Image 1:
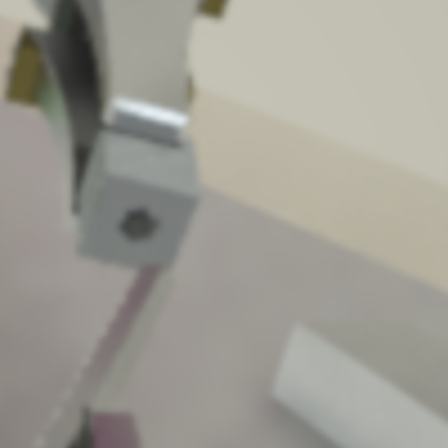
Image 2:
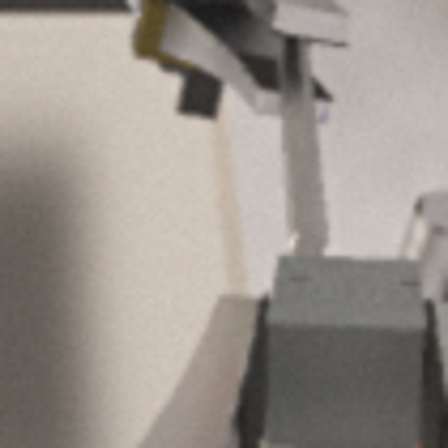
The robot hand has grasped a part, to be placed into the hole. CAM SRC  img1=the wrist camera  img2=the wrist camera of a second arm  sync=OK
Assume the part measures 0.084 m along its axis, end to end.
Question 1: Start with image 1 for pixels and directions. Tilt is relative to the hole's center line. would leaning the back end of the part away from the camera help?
yes
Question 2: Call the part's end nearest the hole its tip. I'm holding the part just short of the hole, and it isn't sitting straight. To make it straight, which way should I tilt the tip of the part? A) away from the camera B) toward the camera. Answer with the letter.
B
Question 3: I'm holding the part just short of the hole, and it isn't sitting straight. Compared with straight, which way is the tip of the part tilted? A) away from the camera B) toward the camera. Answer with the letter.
A
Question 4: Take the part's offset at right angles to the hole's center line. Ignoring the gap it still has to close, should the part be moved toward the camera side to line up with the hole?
No
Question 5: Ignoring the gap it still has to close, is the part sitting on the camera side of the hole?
Yes
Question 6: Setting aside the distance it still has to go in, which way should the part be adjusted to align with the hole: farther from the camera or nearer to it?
Farther
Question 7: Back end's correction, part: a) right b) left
a
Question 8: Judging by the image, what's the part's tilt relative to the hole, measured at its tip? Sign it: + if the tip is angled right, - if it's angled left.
14°
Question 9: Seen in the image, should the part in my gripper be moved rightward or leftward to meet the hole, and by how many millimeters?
Leftward, 2 mm
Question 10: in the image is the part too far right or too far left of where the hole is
too far right
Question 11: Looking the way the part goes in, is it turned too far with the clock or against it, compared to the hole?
With it
